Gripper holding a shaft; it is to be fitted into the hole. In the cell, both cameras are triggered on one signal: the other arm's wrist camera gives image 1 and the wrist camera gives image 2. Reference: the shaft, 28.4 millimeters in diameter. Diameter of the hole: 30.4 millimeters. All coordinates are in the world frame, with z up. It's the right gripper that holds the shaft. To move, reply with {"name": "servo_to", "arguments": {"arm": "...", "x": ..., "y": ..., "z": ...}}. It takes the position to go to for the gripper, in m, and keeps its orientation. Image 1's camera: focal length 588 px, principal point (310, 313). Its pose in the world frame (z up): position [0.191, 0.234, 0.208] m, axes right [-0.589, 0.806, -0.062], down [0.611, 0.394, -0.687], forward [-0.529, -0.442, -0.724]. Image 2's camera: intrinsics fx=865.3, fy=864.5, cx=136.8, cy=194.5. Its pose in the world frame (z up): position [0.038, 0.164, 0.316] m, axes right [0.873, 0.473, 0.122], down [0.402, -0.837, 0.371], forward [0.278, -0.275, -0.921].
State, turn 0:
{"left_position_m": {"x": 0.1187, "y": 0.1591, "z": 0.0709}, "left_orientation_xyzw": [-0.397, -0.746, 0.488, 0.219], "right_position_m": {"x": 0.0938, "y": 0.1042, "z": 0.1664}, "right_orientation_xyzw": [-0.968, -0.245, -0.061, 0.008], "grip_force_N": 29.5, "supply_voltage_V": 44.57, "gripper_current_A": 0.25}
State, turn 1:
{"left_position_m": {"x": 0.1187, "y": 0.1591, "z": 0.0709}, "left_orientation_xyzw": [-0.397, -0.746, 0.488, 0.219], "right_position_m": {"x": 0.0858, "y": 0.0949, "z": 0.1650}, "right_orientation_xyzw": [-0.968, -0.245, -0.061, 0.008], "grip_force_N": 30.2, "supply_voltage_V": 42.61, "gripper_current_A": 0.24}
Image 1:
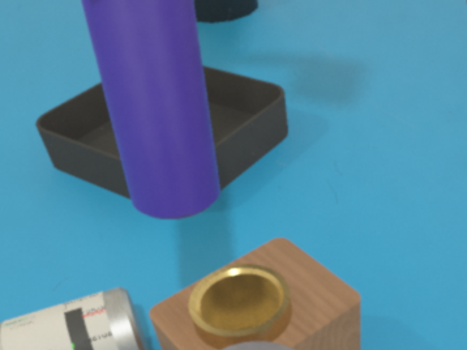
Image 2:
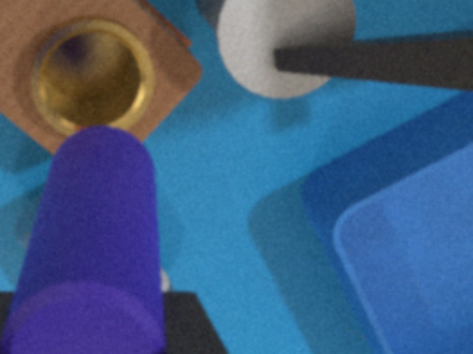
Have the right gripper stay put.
{"name": "servo_to", "arguments": {"arm": "right", "x": 0.0858, "y": 0.0949, "z": 0.1650}}
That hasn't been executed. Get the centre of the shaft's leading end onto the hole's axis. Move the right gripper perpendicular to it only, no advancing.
{"name": "servo_to", "arguments": {"arm": "right", "x": 0.0797, "y": 0.1079, "z": 0.1650}}
